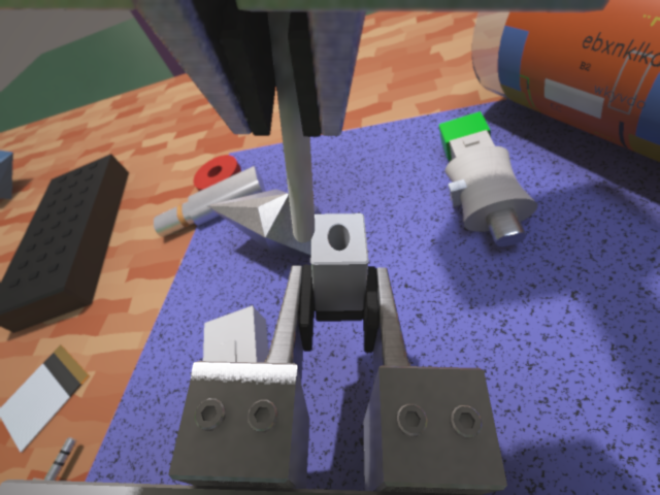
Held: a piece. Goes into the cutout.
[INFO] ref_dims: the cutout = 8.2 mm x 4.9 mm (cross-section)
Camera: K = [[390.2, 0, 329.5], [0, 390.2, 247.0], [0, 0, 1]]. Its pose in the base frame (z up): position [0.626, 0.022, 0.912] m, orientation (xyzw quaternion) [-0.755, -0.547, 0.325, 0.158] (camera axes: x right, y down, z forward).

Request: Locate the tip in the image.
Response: (304, 229)

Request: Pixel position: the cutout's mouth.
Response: (339, 236)

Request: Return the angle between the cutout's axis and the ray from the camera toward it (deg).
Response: 44

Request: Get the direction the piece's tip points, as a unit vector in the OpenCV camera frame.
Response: [0.01, 0.67, 0.74]

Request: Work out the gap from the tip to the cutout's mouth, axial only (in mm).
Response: 11.3

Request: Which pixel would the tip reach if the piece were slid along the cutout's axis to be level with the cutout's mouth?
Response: (307, 268)

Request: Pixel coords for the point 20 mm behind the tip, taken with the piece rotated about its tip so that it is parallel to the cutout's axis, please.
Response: (295, 133)

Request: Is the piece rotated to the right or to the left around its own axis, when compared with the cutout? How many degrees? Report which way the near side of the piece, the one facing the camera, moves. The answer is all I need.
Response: 1° left

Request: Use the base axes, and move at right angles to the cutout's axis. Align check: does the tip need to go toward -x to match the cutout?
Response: Yes

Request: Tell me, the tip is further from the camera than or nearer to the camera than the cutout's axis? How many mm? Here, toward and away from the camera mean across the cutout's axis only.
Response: 8.8 mm nearer

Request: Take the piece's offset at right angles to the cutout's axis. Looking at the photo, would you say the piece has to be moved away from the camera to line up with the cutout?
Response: Yes

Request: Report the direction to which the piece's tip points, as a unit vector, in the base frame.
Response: [0.00, -0.31, -0.95]

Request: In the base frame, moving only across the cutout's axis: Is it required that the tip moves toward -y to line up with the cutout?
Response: No

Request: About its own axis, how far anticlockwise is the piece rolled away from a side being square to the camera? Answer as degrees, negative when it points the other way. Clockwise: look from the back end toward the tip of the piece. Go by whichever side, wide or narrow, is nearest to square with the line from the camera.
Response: -6

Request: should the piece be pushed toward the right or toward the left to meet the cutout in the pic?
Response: toward the right

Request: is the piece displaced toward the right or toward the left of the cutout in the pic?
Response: toward the left

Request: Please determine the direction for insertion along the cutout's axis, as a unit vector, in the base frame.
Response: [0.00, -0.31, -0.95]

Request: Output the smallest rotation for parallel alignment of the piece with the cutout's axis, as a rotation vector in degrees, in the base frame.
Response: [0, 0, 0]
